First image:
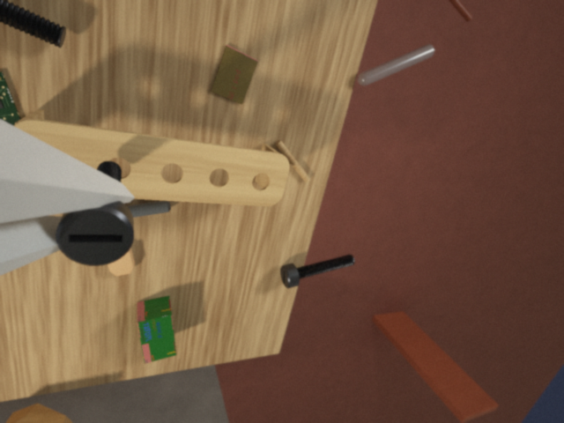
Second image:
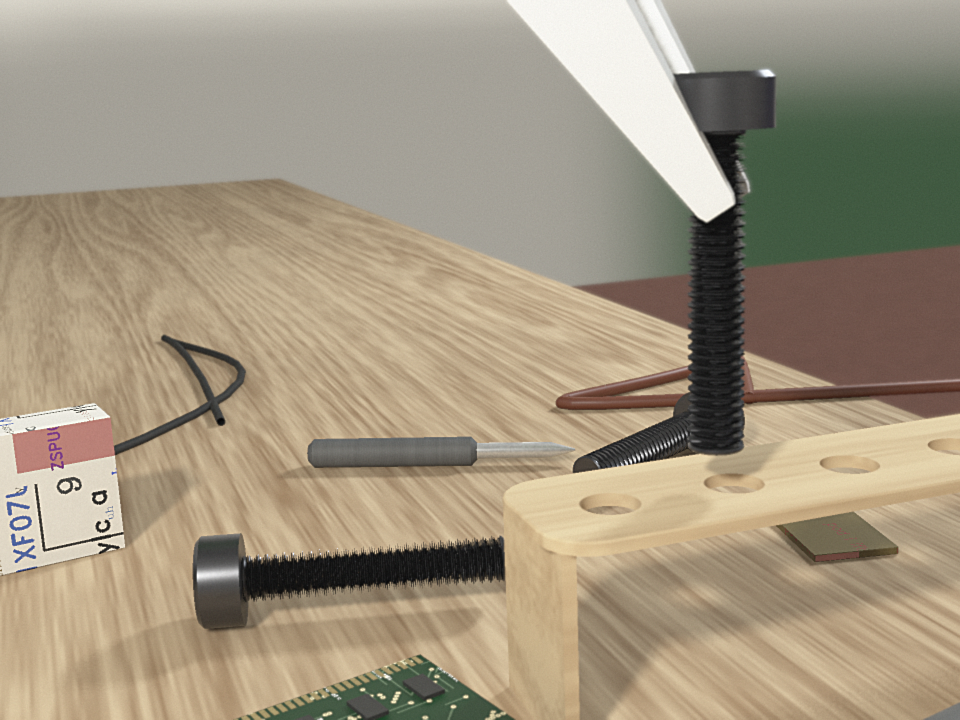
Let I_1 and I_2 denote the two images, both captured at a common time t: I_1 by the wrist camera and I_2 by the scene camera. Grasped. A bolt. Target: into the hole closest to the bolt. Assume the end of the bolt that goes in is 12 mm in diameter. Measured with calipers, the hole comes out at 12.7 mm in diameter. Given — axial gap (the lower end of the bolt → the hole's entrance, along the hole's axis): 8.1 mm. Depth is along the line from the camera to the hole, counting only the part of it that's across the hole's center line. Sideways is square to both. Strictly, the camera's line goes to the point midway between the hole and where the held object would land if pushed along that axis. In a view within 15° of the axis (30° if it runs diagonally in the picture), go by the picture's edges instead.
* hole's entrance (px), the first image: (118, 168)
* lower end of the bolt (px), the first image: (109, 170)
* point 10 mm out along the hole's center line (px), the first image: (117, 174)
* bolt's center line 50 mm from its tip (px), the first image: (102, 207)
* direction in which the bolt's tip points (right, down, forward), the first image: [-0.39, -0.39, 0.84]
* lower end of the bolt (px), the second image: (715, 448)
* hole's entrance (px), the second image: (734, 483)
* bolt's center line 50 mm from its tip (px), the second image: (716, 208)
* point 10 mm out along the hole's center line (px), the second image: (734, 438)
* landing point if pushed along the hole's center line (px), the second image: (715, 484)
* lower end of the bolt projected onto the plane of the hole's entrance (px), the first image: (110, 166)
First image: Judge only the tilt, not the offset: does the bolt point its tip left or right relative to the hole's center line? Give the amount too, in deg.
0°
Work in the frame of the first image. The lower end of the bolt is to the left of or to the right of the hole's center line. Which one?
left
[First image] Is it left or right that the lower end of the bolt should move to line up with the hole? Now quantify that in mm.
right, 4.0 mm
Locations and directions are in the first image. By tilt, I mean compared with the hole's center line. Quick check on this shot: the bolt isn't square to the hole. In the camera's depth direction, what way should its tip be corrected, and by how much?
Toward the camera, 2°
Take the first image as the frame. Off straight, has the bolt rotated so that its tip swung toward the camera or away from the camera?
Away from the camera
